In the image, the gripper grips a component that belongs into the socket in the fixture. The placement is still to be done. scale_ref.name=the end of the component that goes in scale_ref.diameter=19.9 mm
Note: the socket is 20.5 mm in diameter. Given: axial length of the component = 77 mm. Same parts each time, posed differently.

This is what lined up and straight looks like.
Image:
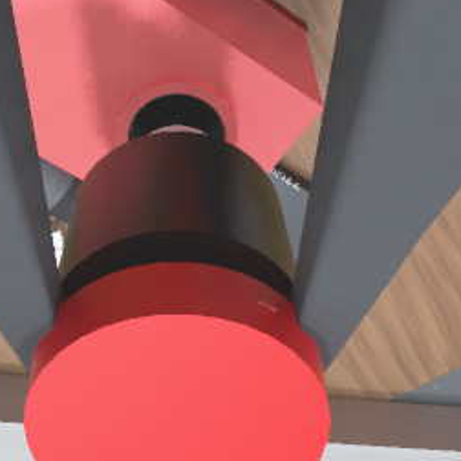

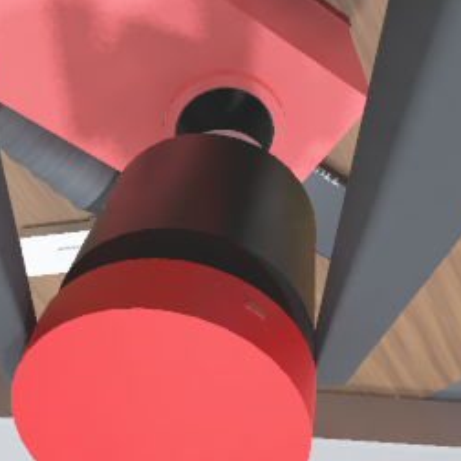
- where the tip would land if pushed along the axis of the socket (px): (223, 143)
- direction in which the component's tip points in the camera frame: [0.17, -0.64, 0.75]

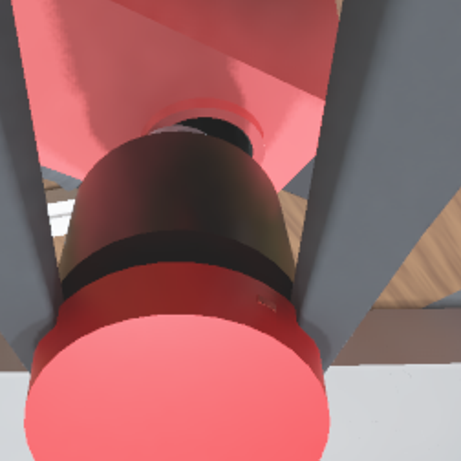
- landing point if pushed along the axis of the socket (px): (176, 156)
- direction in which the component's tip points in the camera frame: [0.00, -0.66, 0.75]

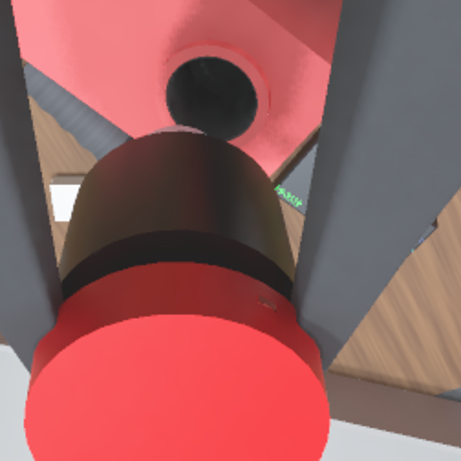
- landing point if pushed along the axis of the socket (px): (203, 105)
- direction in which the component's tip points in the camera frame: [0.00, -0.66, 0.75]

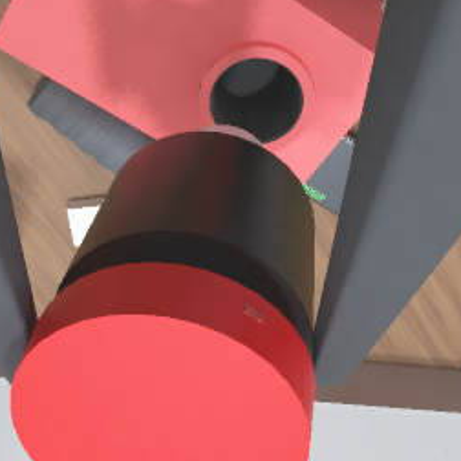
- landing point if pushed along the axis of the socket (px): (225, 106)
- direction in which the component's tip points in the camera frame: [0.17, -0.66, 0.73]

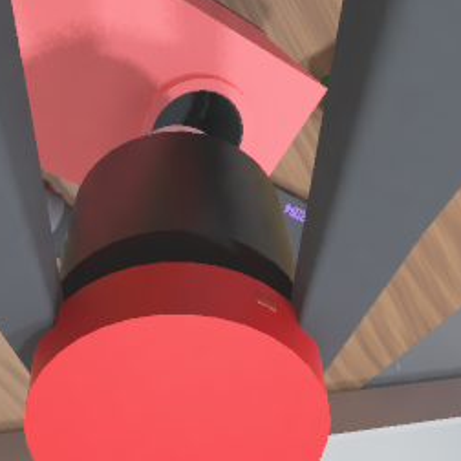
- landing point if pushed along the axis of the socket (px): (162, 145)
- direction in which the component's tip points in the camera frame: [0.00, -0.66, 0.75]

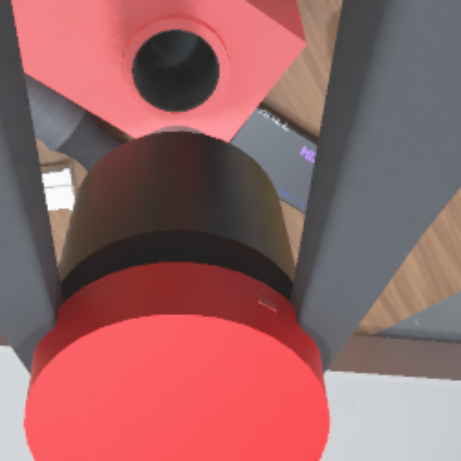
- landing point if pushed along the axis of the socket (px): (177, 72)
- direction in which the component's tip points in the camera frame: [0.00, -0.66, 0.75]

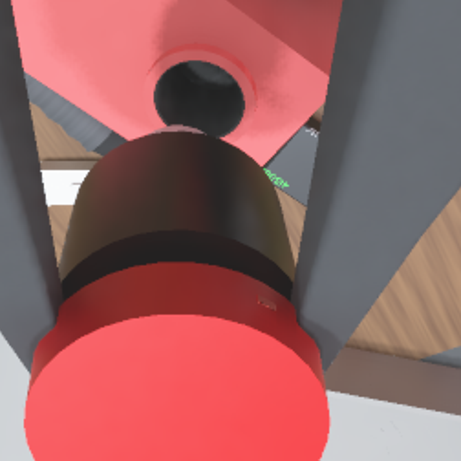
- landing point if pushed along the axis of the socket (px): (200, 91)
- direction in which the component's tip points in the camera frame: [0.00, -0.66, 0.75]
